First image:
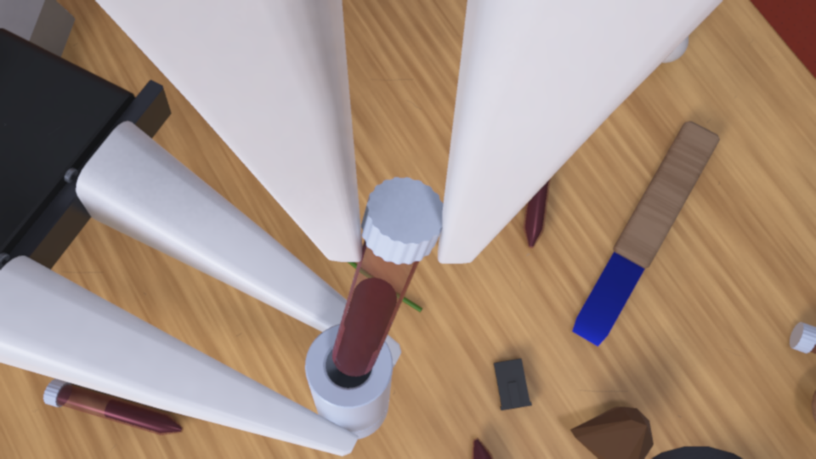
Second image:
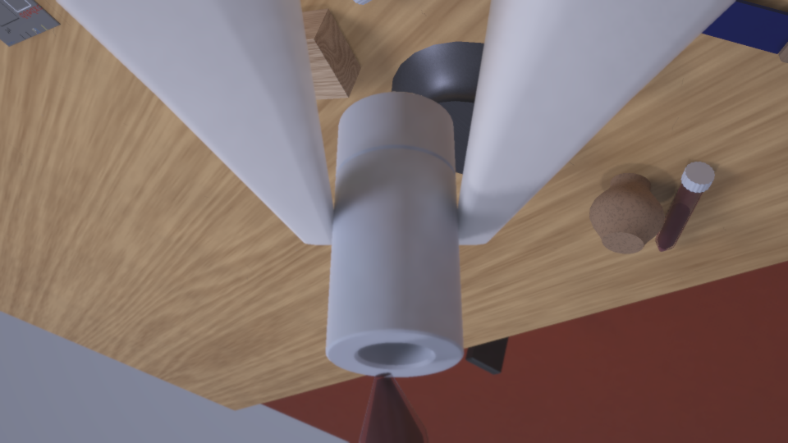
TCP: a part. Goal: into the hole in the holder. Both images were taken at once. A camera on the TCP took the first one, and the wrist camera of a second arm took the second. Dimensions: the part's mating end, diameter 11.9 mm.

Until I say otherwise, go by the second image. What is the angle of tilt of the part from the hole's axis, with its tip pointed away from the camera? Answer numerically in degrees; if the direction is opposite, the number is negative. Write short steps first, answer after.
Tip at [383, 374]
10 mm back along its center line: [392, 431]
If it were straight, that would be at [382, 431]
The difference has a component of 1.2 px away from the camera
At about 1.39 px/mm, that's 1.2 / 1.39 = 0.9 mm
Its rear end leans asin(0.9 / 10) = 5° that way, so its tip points toward the camera
Answer: -5

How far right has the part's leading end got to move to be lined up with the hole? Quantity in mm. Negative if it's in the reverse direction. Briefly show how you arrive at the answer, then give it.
Tip at [383, 374], hole at [394, 356]
Gap along the axis ≈ 3.0 mm
Pushed straight in, it lands at [383, 358]
Its miss has a component of 11.4 px left
Scale that way ≈ 5.55 px/mm
Offset = 11.4 / 5.55 = 2.1 mm
Answer: 2.1

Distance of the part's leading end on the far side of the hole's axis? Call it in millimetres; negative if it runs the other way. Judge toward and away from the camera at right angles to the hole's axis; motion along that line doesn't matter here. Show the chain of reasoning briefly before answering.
The second image: tip at [383, 374], hole at [394, 356]
The first image: tip at [349, 369], hole at [349, 364]
Let g be the gap along the axis, d the offset away from the second image's camera, and s the offset to the right in the second image
s ≈ -2.1 mm
In the second image it looks 3.2 mm out along the axis: 0.95 g + 0.33 d = 3.2
In the first image it looks -0.2 mm across the axis (right is positive): 0.83 d + 0.56 s = -0.2
Solving: g = 3.0 mm, d = 1.2 mm
Answer: 1.2

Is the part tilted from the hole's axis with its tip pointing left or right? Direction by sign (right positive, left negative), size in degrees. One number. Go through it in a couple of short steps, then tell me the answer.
Tip at [383, 374]
10 mm back along its center line: [392, 431]
If it were straight, that would be at [382, 431]
The difference has a component of 10.0 px right
At about 5.8 px/mm, that's 10.0 / 5.8 = 1.7 mm
Its rear end leans asin(1.7 / 10) = 10° that way, so its tip points left
Answer: -10
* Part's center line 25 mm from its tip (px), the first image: [362, 333]
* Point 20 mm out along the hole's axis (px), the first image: [347, 343]
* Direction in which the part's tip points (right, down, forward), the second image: [-0.17, -0.89, 0.42]
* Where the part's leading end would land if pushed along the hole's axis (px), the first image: [349, 372]

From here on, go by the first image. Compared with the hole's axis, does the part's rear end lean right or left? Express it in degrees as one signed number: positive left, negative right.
-9

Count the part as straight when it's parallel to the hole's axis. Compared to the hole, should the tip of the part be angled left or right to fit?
Right.
